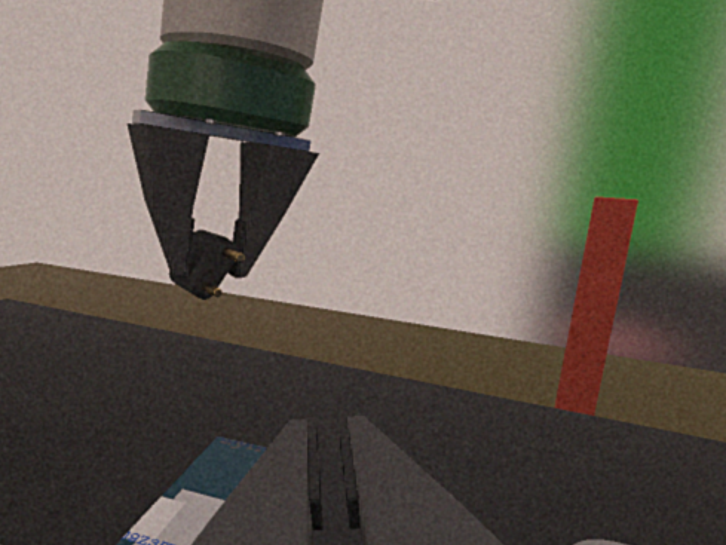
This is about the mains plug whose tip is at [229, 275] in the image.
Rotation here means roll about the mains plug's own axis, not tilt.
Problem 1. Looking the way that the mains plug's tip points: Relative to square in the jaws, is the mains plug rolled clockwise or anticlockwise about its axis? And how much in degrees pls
Anticlockwise, 29°
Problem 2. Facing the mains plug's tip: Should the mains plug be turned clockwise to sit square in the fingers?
No
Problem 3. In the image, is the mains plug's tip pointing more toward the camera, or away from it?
Toward
